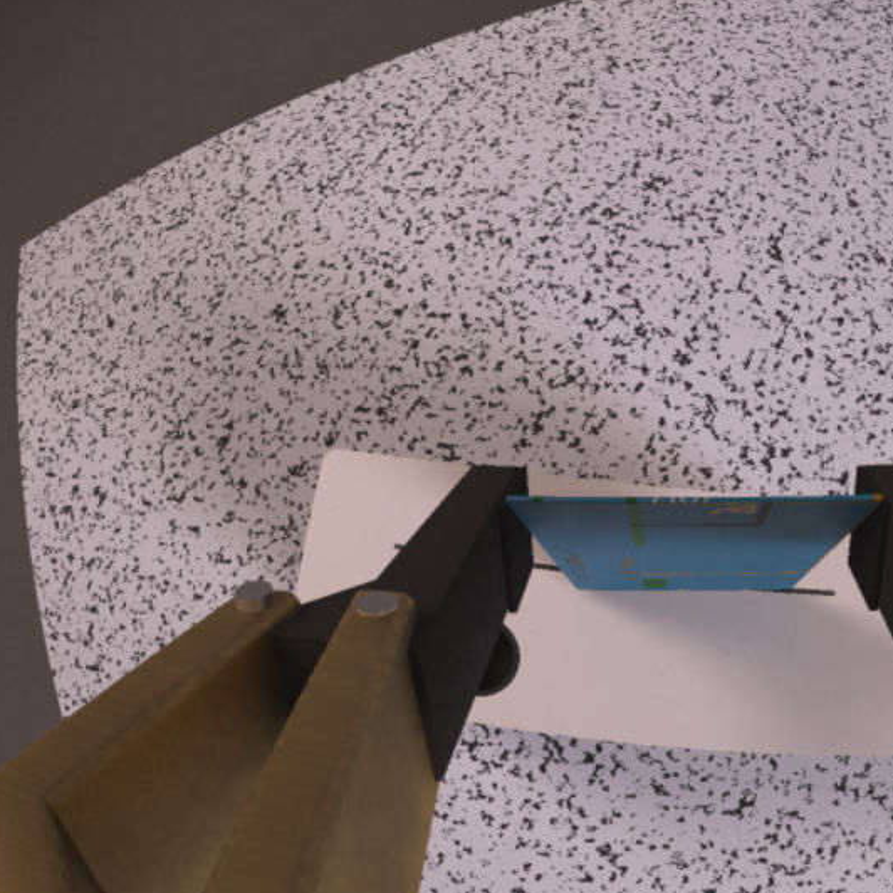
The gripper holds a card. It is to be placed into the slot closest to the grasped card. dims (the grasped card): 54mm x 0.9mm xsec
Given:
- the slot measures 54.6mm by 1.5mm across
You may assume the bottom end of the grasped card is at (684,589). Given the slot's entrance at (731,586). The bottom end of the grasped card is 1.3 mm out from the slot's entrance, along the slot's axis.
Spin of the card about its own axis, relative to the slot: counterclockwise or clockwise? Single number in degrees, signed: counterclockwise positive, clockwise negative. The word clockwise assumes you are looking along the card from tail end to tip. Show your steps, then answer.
Across its tip, its midline runs from (582,588) to (785,587)
Matched to the slot, that would run from (583,579) to (784,596)
So it's rolled about 5° counterclockwise
Final answer: +5

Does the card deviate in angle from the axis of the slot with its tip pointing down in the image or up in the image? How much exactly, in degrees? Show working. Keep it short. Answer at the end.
Tip at (684,589)
50 mm back along its center line: (689,550)
If it were straight, that would be at (701,556)
The difference has a component of 6.4 px up in the image
At about 5.25 px/mm, that's 6.4 / 5.25 = 1.2 mm
Its tail end leans asin(1.2 / 50) = 1° that way, so its tip points down in the image
Final answer: down, 1 degree

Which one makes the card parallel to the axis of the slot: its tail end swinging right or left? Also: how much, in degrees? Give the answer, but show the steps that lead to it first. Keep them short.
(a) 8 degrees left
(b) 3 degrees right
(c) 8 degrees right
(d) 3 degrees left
Tip at (684,589)
50 mm back along its center line: (689,550)
If it were straight, that would be at (701,556)
The difference has a component of 11.6 px left
At about 5.35 px/mm, that's 11.6 / 5.35 = 2.2 mm
Its tail end leans asin(2.2 / 50) = 3° that way, so its tip points right
Final answer: b

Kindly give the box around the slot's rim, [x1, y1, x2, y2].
[628, 573, 832, 595]

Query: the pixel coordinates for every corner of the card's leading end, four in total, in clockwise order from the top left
(583,586), (785,586), (785,589), (582,590)

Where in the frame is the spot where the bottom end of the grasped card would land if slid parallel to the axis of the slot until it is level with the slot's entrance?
(683,590)
